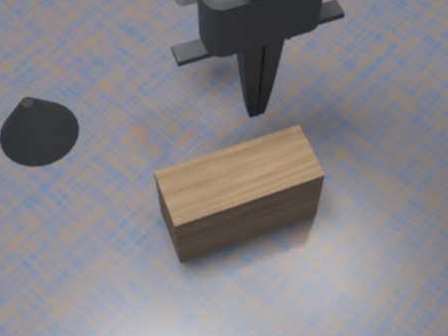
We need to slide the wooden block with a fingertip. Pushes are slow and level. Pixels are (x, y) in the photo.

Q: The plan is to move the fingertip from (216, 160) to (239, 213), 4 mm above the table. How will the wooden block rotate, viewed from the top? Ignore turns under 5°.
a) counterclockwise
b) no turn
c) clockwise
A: b
